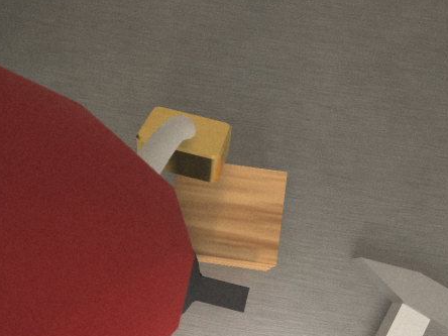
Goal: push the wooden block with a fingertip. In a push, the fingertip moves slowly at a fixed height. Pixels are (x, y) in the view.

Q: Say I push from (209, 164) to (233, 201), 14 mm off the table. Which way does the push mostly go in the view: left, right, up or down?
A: down

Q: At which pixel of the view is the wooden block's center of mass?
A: (227, 220)

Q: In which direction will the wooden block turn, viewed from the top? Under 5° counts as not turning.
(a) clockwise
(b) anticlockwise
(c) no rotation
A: a
